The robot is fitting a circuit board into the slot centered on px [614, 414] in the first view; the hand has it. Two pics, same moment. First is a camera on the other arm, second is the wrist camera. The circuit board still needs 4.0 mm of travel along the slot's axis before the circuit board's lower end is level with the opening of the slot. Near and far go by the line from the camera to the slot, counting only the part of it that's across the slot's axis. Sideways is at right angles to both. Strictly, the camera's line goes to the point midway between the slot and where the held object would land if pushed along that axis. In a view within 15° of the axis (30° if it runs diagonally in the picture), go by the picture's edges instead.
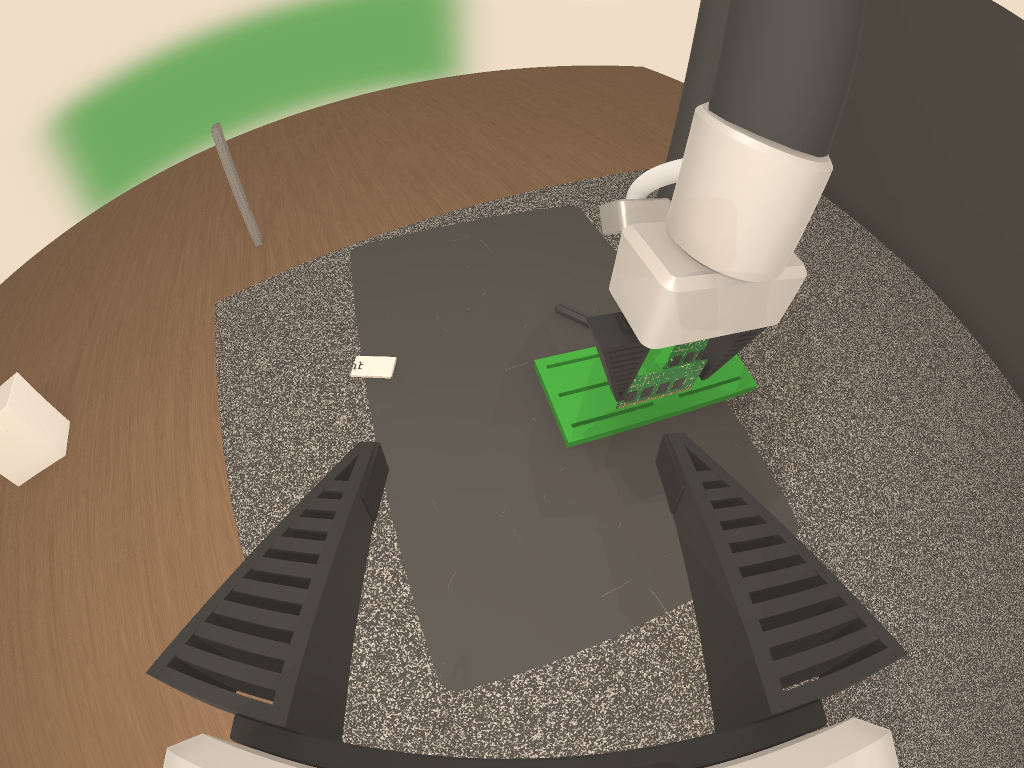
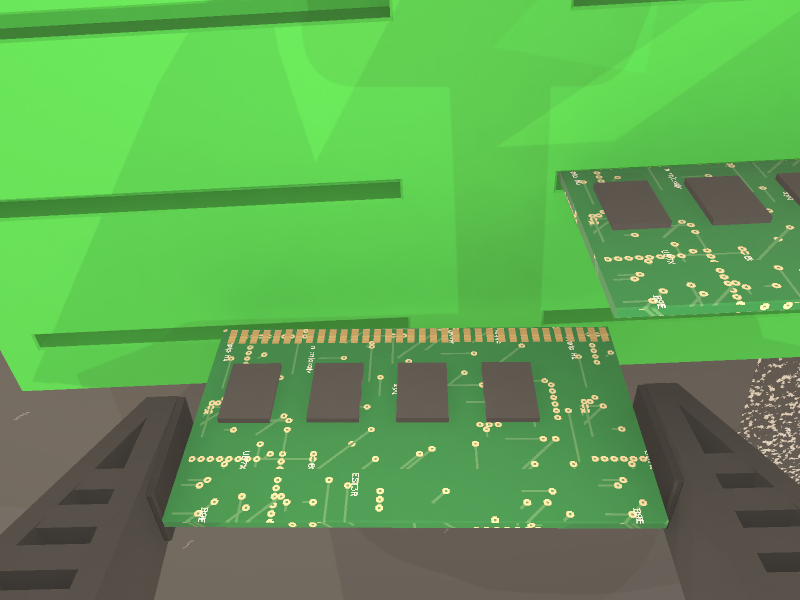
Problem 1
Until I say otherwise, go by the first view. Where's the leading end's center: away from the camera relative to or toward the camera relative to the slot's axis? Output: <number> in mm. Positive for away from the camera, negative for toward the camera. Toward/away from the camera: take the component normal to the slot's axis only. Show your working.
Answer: The first view: leading end at [654, 398], slot at [614, 414]
The second view: leading end at [414, 330], slot at [221, 333]
Let g be the gap along the axis, d the offset away from the first view's camera, and s the offset to the right in the first view
s ≈ 23.4 mm
In the first view it looks 24.0 mm out along the axis: 0.56 g + 0.83 d - 0.05 s = 24.0
In the second view it looks -9.6 mm out along the axis: 0.67 g - 0.68 d + 0.29 s = -9.6
Solving: g = 3.8 mm, d = 27.8 mm
So: 27.8

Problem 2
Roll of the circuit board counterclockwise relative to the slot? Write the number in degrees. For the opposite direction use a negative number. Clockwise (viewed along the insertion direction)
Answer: -1

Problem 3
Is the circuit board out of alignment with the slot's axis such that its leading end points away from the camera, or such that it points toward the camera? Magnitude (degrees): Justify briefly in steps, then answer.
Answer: If it were straight, the circuit board would be seen about 38° from end-on
It's seen about 36° from end-on
Its rear end leans 38 - 36 = 2° toward the camera, so its leading end points away from the camera
So: away, 2°

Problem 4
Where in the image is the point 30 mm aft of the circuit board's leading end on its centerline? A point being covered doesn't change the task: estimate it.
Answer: [665, 376]

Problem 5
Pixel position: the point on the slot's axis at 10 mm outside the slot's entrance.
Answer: [617, 407]

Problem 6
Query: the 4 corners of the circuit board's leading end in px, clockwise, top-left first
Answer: [617, 407], [688, 387], [689, 389], [618, 409]

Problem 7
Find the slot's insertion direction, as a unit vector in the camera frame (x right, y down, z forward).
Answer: [-0.02, 0.58, 0.82]

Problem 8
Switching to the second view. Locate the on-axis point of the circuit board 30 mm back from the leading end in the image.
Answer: [412, 466]

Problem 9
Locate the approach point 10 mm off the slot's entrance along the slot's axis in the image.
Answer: [210, 370]

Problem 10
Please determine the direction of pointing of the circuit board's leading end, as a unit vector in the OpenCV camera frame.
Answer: [0.02, -0.63, 0.77]

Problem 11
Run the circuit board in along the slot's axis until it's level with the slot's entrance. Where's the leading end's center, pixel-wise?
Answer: [413, 316]

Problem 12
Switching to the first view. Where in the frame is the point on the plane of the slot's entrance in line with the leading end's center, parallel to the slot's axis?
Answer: [653, 400]
